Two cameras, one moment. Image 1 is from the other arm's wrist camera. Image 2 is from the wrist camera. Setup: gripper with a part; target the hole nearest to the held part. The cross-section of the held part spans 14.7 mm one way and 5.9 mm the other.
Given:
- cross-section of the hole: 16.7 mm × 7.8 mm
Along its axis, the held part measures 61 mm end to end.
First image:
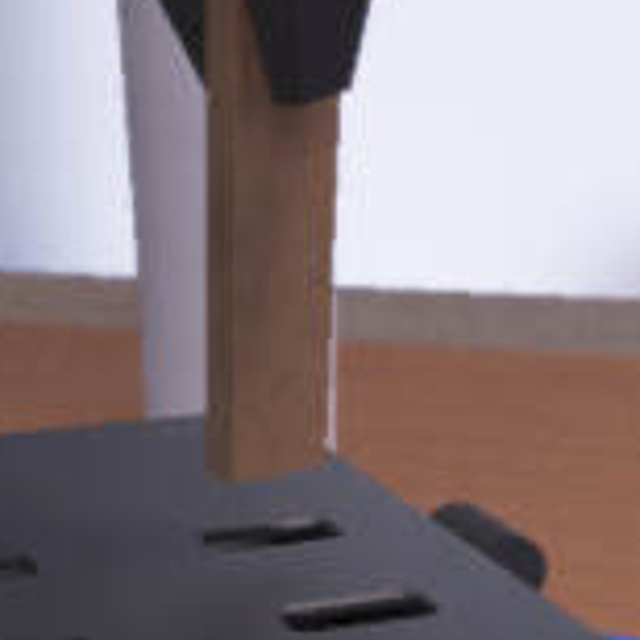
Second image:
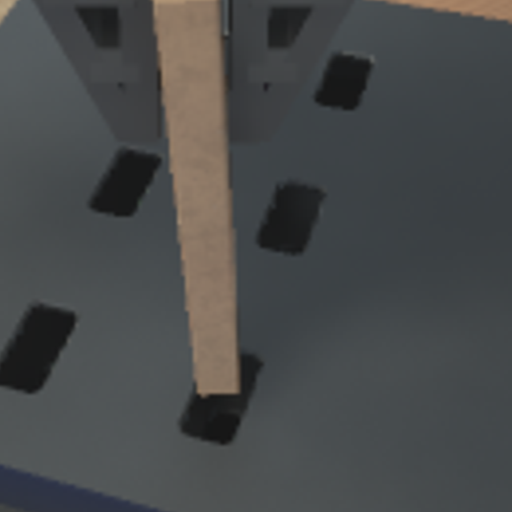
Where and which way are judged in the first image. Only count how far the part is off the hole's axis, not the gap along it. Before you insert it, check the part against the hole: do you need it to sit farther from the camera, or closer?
Farther
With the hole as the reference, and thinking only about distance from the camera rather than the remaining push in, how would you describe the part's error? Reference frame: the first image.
Closer to the camera than the target
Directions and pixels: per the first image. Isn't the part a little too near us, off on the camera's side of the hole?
Yes
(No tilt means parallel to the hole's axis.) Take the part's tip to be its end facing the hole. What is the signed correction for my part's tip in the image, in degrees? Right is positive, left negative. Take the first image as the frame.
2.8°
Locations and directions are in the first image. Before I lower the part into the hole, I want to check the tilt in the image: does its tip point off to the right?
No
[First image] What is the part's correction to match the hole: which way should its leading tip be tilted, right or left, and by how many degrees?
Right, 2.8 degrees
